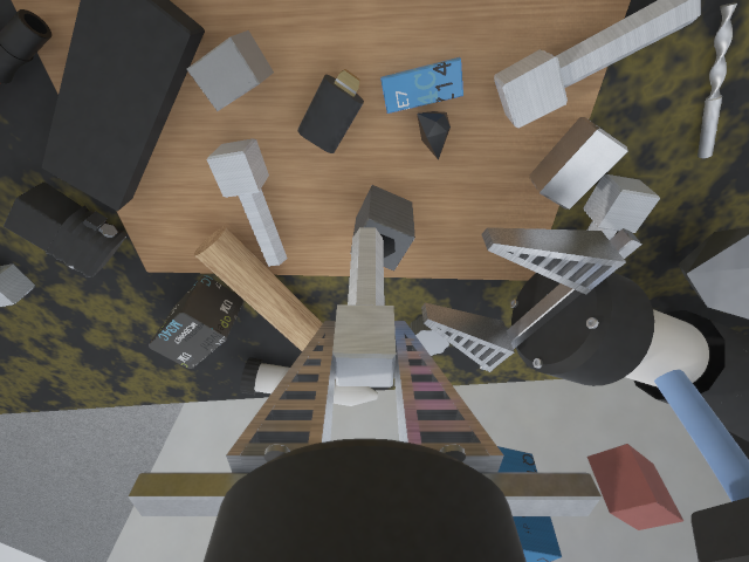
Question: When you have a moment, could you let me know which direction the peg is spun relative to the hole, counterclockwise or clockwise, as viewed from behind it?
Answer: Counterclockwise

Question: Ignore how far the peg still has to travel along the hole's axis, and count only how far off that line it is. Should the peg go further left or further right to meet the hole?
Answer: right

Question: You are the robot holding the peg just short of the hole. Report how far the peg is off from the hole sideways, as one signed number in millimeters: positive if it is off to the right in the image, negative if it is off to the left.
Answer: -7 mm

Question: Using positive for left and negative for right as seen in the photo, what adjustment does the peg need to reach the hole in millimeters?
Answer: -7 mm

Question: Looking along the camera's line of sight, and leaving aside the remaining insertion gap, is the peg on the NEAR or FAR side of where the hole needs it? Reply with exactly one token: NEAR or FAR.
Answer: NEAR

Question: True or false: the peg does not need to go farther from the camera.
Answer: False

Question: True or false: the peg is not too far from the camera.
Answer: True

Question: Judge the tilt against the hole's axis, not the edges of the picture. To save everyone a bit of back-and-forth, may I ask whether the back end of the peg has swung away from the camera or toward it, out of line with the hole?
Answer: Away

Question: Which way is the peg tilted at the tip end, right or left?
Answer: Left

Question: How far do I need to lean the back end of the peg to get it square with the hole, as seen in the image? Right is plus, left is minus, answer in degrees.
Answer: -3°
